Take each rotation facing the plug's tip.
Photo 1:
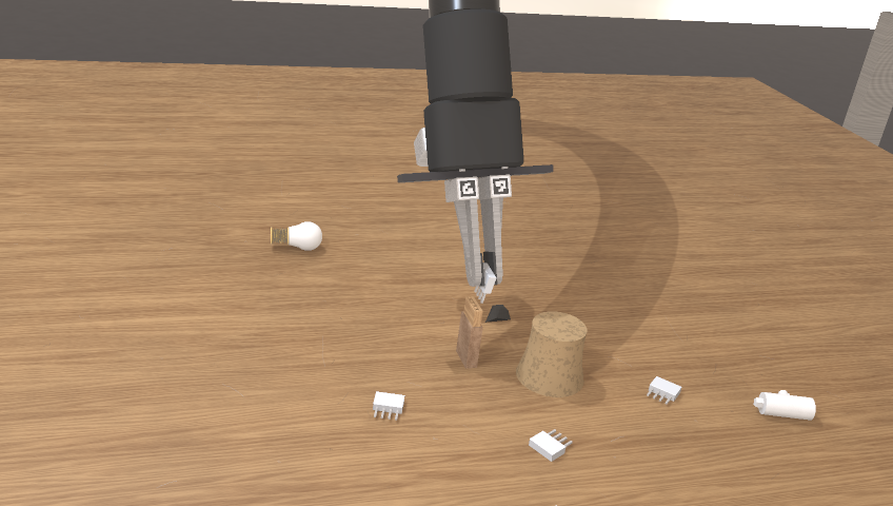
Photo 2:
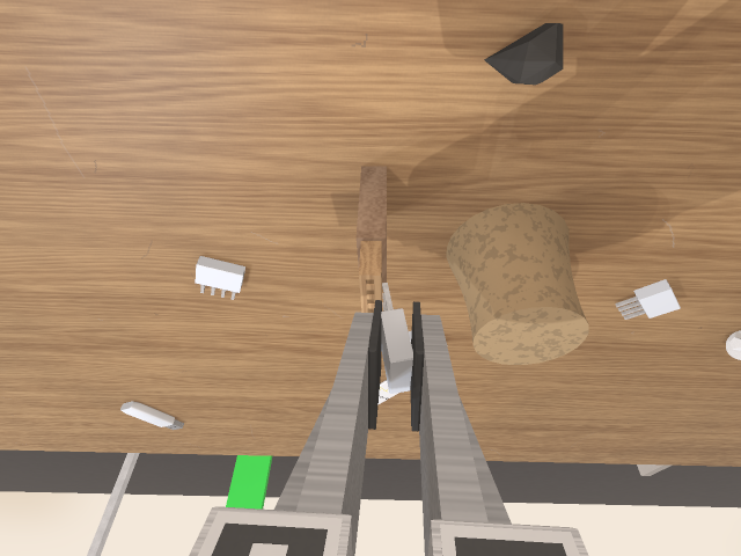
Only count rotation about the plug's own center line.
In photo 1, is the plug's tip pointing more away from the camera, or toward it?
away
